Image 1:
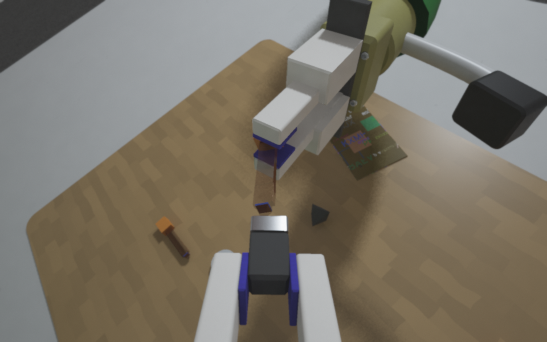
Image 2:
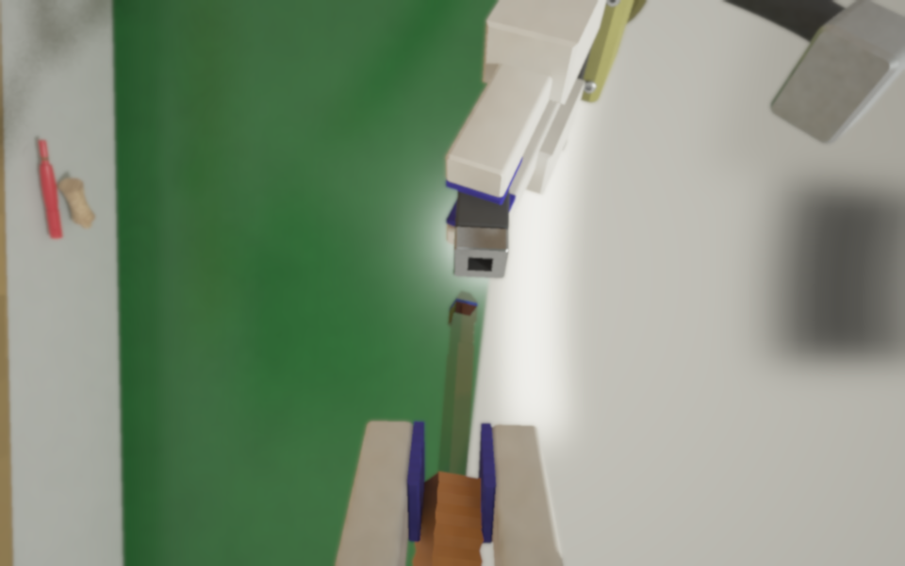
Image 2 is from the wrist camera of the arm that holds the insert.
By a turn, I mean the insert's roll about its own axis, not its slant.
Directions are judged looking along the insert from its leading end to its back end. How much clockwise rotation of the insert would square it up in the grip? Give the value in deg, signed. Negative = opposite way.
18
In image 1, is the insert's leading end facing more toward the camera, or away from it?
Toward
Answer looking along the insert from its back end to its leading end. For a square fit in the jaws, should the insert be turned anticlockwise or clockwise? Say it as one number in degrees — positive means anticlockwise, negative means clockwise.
18
